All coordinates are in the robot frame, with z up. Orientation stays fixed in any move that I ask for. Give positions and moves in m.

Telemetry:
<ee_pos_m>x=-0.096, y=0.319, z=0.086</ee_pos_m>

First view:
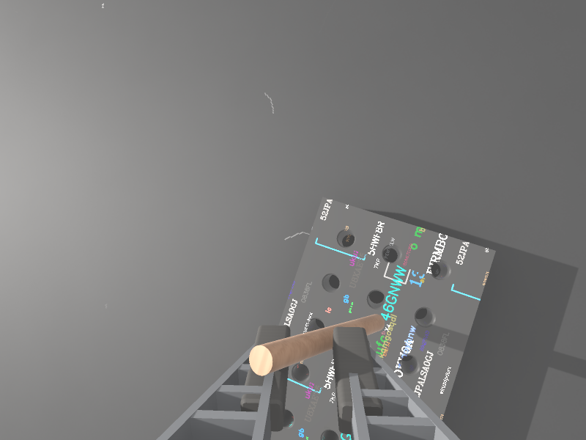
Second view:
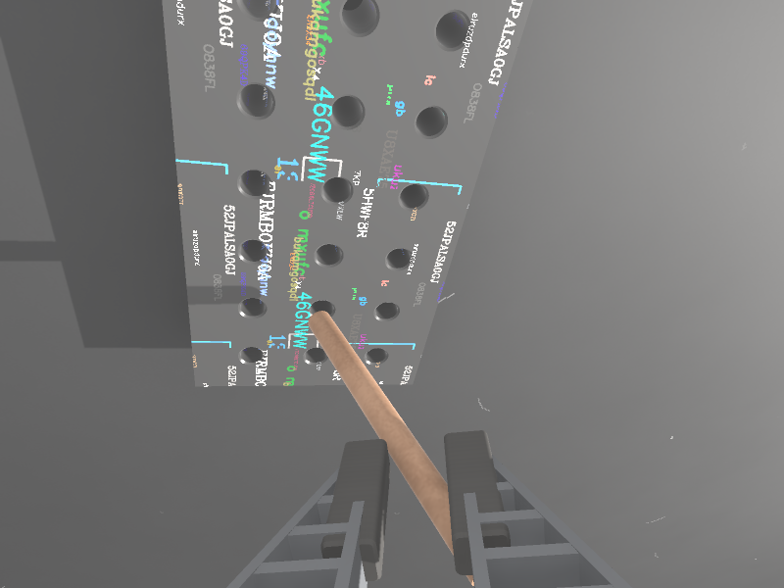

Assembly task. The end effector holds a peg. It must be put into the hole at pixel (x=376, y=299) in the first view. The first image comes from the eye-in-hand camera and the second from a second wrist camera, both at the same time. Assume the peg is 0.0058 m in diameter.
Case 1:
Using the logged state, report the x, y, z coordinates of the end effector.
x=-0.096, y=0.319, z=0.086
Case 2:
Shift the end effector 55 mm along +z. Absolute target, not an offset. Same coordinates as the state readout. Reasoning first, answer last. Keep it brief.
Now at x=-0.096, y=0.319, z=0.086
Move by x=0.000, y=0.000, z=0.055
x: -0.096 + 0.000 = -0.096
y: 0.319 + 0.000 = 0.319
z: 0.086 + 0.055 = 0.141
So: x=-0.096, y=0.319, z=0.141
